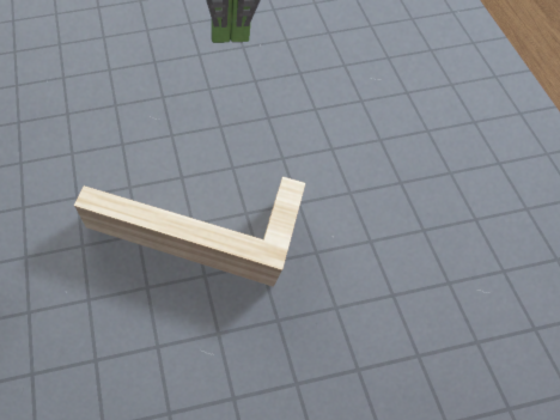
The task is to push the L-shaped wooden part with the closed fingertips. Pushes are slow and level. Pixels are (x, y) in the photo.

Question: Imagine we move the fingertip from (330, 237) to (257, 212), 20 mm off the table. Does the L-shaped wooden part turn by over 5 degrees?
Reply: Yes
